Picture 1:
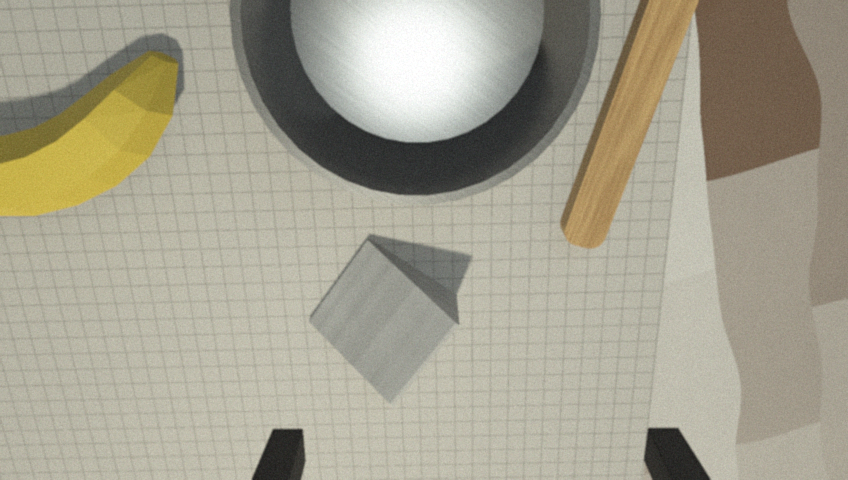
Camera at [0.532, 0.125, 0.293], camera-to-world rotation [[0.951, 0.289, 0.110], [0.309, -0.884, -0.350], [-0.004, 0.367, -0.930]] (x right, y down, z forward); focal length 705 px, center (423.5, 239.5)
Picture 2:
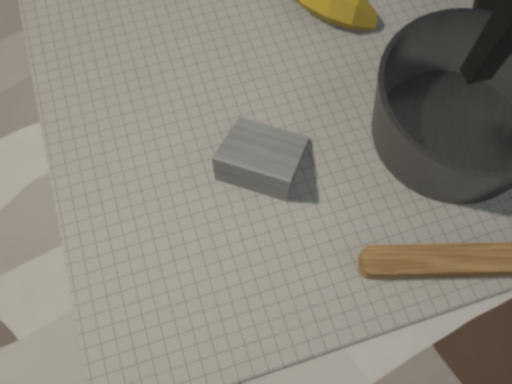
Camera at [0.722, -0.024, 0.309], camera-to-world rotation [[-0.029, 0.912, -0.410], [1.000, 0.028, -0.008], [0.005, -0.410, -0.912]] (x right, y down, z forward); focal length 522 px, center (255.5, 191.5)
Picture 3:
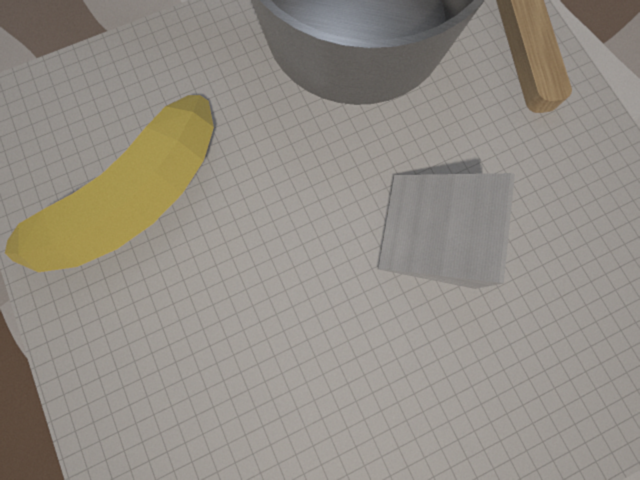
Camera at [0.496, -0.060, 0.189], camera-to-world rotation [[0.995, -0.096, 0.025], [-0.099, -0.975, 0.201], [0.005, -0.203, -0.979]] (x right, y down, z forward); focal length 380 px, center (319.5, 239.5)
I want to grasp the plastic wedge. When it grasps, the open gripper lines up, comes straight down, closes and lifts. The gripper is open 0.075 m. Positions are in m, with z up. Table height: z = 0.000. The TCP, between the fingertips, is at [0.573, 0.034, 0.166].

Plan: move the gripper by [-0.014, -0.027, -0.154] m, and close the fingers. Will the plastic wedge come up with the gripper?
No.

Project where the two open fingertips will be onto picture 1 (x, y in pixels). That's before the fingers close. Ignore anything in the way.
[315, 259] and [487, 258]
